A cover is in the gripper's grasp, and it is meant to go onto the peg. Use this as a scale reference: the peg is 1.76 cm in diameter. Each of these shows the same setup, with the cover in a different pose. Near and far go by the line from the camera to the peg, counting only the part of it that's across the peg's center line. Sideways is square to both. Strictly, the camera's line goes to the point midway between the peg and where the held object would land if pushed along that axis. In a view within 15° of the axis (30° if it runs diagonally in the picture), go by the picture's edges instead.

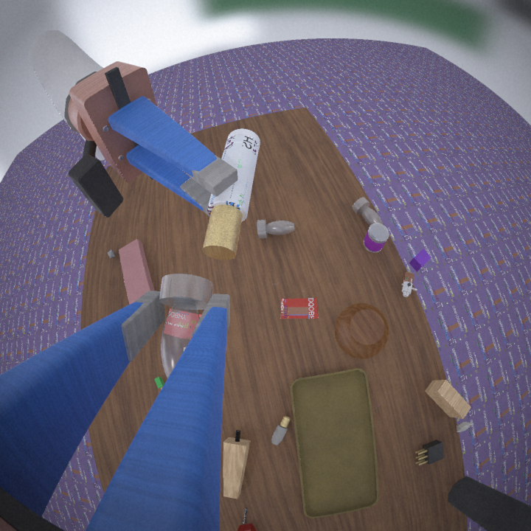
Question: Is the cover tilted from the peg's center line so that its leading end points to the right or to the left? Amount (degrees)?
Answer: 5.0° left

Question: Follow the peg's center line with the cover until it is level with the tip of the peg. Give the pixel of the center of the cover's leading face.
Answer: (193, 254)

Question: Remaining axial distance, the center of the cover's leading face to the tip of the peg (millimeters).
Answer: 16.0 mm

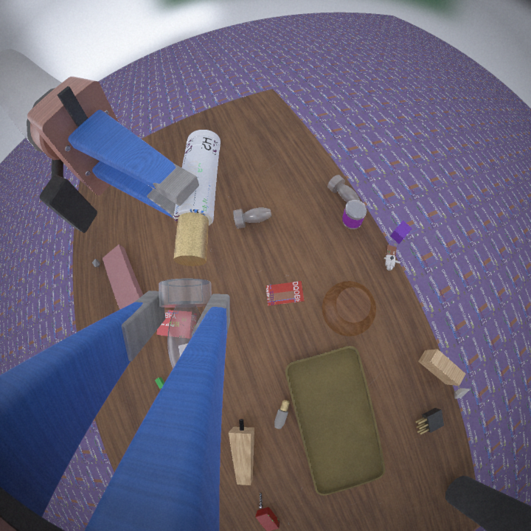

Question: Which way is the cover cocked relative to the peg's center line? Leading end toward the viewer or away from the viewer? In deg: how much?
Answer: 4.1° toward

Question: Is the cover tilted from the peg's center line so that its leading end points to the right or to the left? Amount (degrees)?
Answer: 4.5° left

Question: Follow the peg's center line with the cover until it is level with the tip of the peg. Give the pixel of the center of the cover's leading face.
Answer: (186, 260)

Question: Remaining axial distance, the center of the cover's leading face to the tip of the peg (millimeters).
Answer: 12.0 mm

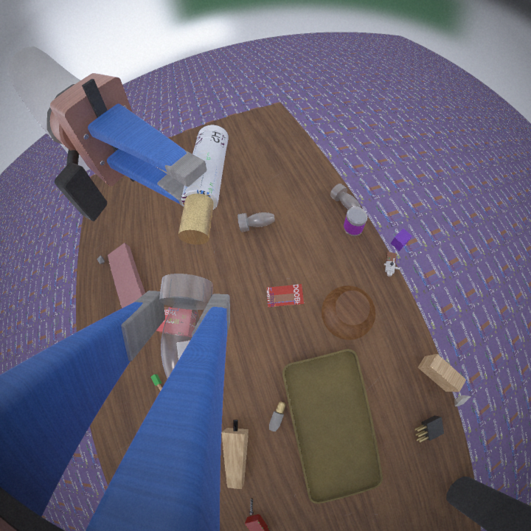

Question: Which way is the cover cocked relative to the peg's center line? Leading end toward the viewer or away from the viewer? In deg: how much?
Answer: 0.0°

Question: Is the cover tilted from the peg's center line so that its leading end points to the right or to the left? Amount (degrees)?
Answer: 0.0°

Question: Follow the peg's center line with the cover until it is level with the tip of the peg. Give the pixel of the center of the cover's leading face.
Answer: (193, 237)

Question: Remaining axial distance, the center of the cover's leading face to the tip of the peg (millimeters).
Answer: 26.0 mm

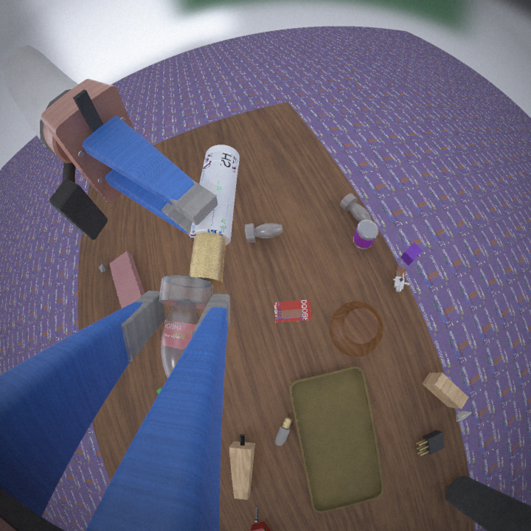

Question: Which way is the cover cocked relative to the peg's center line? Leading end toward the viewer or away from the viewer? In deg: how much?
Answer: 2.1° toward

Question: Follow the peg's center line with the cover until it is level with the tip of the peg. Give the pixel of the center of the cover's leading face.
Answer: (187, 281)

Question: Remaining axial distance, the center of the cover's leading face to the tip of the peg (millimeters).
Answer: 0.6 mm

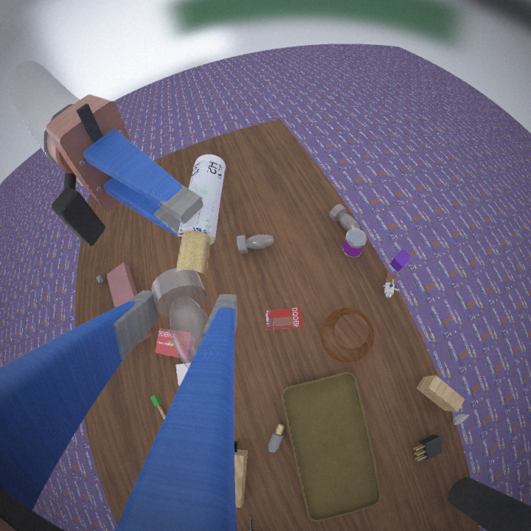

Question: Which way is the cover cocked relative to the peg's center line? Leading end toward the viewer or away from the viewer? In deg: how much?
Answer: 19.9° away

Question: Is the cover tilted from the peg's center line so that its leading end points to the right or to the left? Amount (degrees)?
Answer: 21.6° left

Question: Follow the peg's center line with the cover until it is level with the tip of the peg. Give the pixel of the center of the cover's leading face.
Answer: (177, 272)

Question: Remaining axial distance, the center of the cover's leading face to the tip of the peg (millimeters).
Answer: 6.6 mm

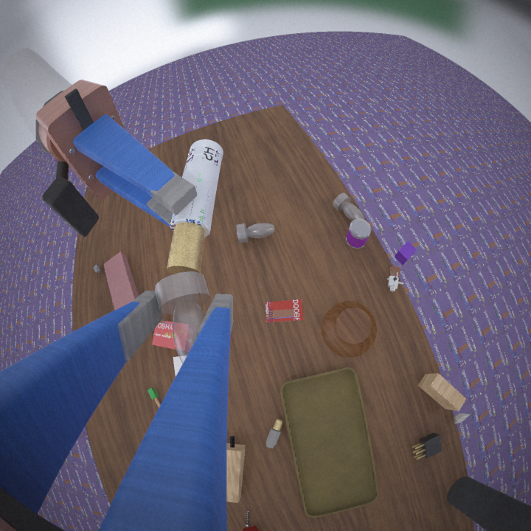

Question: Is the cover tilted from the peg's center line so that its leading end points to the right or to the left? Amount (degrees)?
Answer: 20.4° left

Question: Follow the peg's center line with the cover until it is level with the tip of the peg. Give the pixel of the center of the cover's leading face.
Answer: (180, 274)

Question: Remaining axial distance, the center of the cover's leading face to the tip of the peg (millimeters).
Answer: 5.1 mm

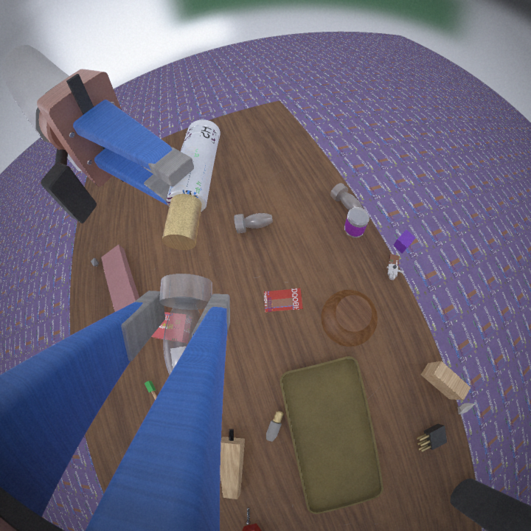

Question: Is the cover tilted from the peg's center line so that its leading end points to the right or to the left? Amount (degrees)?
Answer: 2.8° left

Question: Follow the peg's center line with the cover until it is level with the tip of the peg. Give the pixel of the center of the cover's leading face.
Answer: (190, 252)

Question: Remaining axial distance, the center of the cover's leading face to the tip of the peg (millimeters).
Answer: 17.0 mm

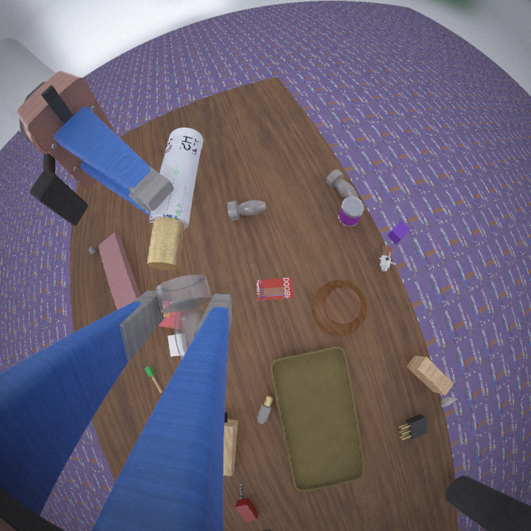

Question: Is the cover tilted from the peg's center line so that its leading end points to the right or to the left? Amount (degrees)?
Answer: 17.8° left

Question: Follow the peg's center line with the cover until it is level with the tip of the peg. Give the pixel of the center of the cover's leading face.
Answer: (182, 267)

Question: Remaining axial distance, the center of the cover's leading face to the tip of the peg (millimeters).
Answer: 8.8 mm
